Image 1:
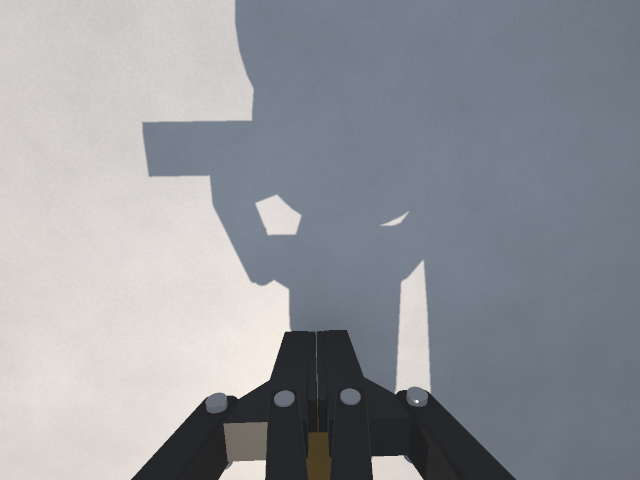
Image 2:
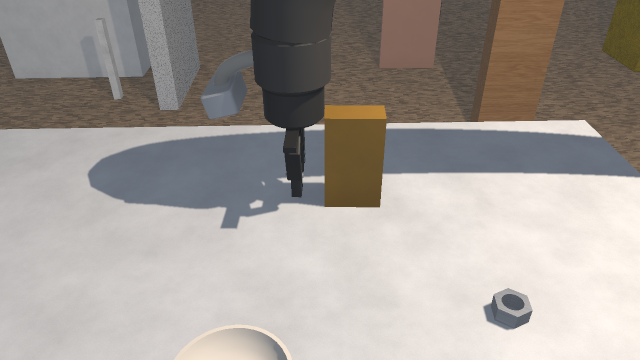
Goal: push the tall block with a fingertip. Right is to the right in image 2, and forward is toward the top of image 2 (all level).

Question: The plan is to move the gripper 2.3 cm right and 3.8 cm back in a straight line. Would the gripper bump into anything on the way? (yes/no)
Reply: yes
